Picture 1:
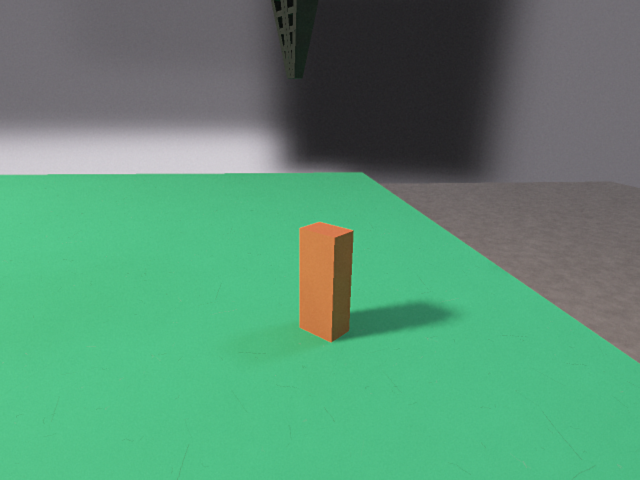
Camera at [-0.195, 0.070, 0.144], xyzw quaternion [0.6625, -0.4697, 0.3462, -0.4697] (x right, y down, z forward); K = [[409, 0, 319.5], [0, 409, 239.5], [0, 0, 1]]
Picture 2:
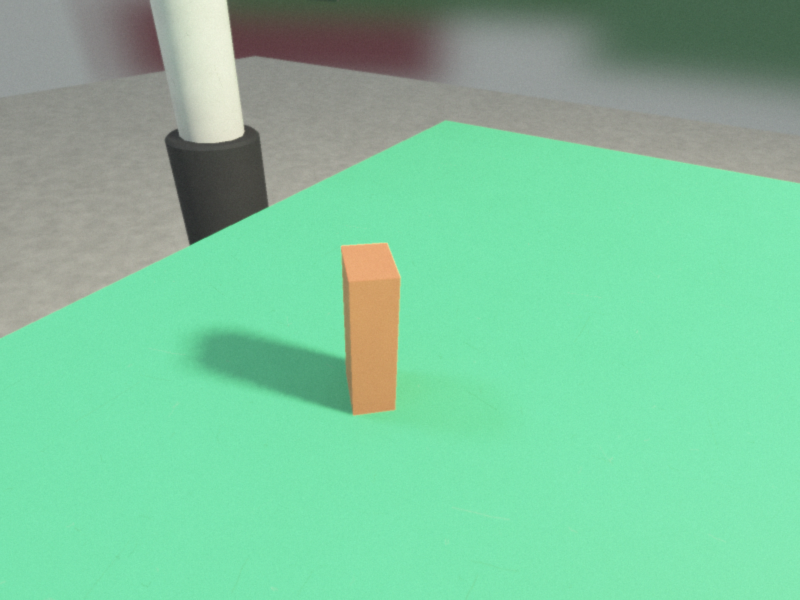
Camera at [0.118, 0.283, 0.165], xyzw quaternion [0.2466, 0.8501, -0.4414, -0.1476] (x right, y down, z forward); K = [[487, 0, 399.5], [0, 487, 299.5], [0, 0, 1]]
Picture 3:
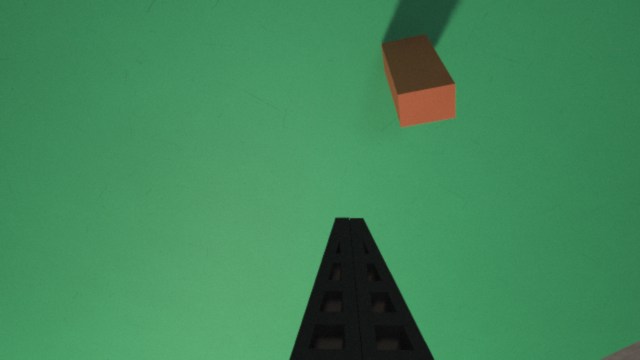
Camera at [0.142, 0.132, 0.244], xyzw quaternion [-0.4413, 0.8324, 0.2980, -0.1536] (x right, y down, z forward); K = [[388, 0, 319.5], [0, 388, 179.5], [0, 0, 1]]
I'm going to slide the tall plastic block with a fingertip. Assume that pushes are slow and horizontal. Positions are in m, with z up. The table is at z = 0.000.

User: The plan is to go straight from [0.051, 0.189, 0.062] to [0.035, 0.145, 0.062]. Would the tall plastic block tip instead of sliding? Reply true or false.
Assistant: true
